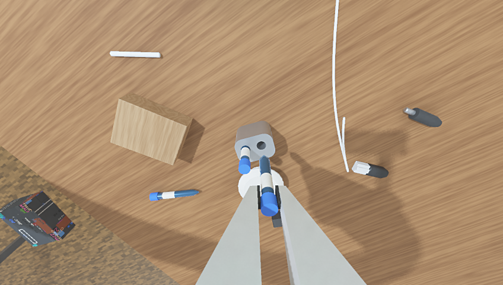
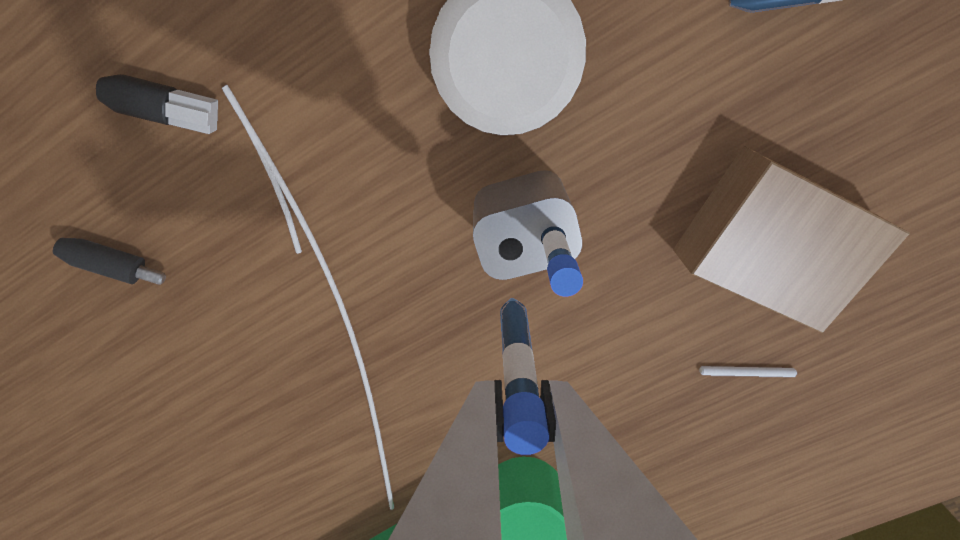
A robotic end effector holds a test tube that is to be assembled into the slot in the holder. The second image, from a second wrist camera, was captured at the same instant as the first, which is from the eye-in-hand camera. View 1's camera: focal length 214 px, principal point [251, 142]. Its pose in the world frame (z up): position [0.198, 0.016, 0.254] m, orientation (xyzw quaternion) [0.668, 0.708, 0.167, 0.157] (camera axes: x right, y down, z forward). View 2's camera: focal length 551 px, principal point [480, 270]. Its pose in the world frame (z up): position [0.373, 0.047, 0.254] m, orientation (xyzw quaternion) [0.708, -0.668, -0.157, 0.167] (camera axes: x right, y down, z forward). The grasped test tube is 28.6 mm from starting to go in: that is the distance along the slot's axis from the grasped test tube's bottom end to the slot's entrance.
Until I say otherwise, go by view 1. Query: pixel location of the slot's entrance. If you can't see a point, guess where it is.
[261, 145]

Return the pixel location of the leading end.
[263, 156]

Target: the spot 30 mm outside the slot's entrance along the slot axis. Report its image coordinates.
[262, 162]

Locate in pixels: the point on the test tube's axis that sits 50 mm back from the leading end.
[268, 197]

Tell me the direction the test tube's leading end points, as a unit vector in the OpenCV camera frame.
[0.00, -0.45, 0.90]

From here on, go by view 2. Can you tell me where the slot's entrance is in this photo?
[510, 249]

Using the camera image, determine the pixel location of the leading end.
[512, 300]

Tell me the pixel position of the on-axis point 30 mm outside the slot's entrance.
[515, 288]

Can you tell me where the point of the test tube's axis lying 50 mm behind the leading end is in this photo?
[523, 405]

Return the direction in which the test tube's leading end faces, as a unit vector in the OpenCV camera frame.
[0.00, -0.45, 0.90]

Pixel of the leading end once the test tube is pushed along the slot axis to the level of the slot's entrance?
[508, 261]

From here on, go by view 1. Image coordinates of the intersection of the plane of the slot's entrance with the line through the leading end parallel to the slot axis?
[262, 140]

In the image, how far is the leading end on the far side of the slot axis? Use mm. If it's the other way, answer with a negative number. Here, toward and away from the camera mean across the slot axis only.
-5

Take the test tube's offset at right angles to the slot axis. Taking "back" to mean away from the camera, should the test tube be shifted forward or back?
back

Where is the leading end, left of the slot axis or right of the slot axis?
right

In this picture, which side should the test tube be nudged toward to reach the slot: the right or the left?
It should be nudged toward the left.
